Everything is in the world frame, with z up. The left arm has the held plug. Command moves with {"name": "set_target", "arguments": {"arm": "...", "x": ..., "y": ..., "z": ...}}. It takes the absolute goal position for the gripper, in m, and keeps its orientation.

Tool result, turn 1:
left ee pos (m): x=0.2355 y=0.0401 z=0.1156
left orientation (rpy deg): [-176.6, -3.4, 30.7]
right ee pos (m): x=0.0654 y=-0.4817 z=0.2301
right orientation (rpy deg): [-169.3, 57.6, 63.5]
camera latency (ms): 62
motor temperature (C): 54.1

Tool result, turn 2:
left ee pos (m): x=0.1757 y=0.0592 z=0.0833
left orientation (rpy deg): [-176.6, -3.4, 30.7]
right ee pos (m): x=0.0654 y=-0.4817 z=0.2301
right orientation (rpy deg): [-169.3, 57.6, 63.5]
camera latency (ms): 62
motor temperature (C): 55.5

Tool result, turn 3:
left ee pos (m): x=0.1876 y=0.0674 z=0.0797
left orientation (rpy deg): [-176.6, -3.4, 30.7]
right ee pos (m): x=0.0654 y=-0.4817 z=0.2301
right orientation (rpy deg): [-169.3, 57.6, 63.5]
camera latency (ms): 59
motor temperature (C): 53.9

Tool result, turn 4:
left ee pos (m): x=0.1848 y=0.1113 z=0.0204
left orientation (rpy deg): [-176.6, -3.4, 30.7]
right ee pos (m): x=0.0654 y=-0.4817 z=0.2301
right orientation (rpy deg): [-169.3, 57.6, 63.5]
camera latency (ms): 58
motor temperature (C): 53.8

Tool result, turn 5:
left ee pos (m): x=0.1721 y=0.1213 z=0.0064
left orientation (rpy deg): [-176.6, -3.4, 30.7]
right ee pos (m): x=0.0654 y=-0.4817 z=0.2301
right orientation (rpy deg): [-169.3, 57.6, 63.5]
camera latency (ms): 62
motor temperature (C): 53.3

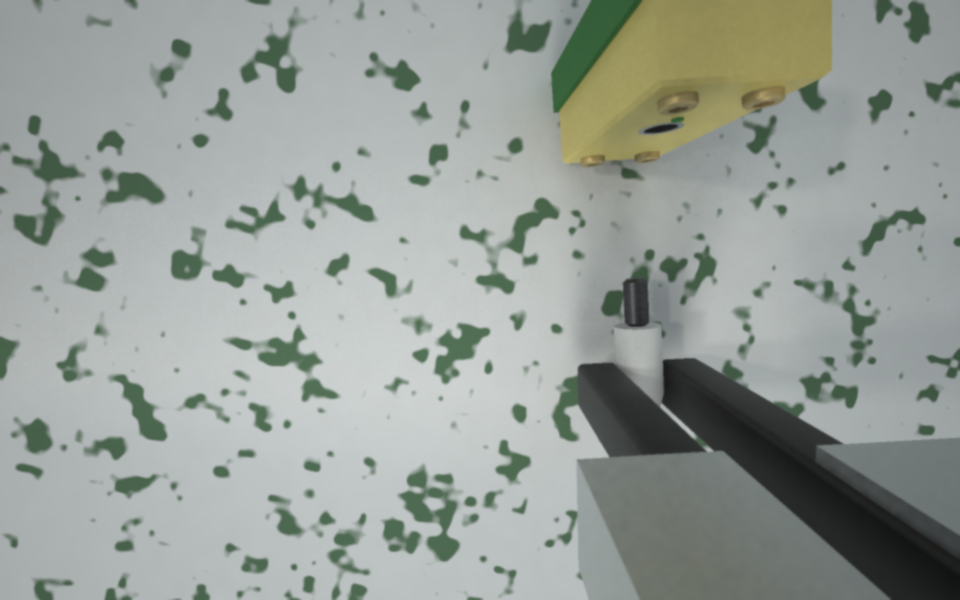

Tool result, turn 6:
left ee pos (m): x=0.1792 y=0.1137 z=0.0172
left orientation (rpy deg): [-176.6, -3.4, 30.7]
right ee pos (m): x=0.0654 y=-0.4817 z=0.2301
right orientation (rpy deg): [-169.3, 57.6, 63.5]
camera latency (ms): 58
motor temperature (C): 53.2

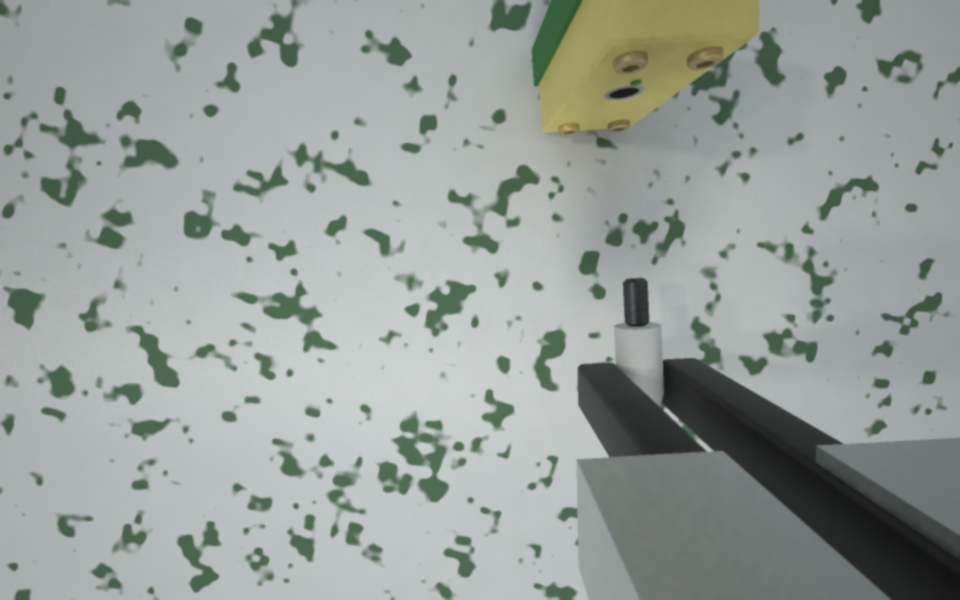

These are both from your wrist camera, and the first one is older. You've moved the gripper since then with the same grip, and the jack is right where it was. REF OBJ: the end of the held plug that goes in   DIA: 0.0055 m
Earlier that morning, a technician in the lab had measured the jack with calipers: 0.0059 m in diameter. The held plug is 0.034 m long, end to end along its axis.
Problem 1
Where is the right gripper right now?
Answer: x=0.0654 y=-0.4817 z=0.2301
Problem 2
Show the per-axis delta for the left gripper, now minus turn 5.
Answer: x=0.0071 y=-0.0076 z=0.0108
